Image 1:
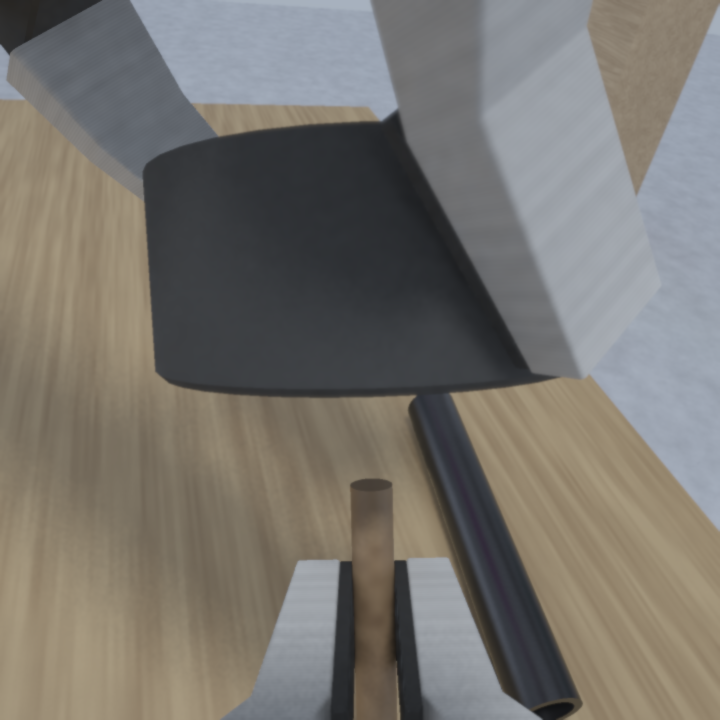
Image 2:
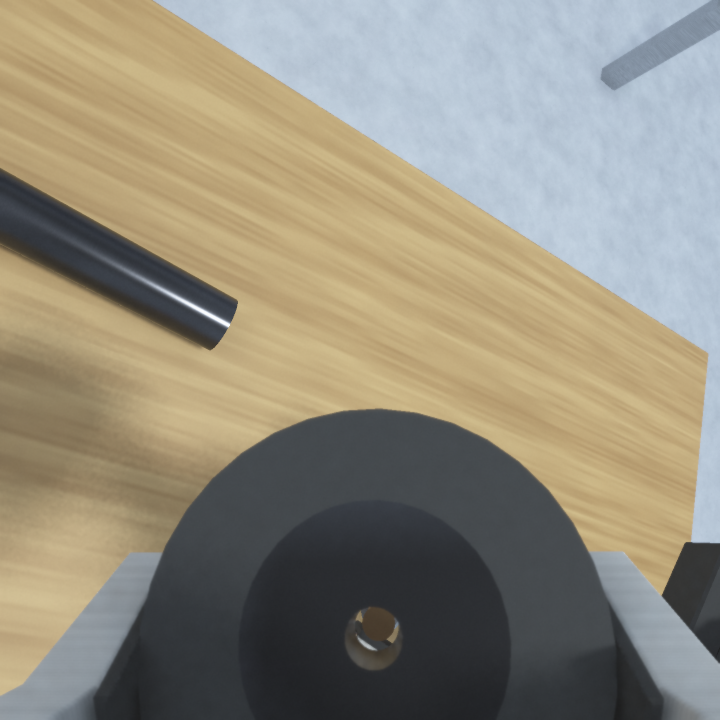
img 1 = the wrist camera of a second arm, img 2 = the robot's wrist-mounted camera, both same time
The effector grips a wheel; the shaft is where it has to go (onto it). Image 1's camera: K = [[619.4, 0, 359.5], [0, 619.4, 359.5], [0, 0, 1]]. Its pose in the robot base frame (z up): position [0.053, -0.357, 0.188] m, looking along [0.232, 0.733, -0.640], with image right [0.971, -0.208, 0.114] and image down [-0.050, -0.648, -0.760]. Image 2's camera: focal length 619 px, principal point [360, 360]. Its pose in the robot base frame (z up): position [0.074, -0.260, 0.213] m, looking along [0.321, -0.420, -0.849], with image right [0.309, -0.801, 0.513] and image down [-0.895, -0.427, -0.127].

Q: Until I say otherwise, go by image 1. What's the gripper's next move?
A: It's lined up and straight, so push it straight on.
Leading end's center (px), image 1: [369, 364]
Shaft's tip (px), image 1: [371, 484]
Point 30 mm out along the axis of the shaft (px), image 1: [364, 211]
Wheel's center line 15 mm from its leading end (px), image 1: [366, 226]
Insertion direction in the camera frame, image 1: [0.03, 0.99, 0.11]
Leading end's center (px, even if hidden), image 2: [376, 626]
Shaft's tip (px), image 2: [378, 623]
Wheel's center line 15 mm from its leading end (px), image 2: [374, 634]
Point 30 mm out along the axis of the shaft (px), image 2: [376, 638]
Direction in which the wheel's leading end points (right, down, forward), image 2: [0.04, 0.35, 0.94]
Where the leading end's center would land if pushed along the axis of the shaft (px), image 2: [377, 621]
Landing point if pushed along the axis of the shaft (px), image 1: [372, 483]

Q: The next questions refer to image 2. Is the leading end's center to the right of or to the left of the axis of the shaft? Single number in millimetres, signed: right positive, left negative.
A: -0.1
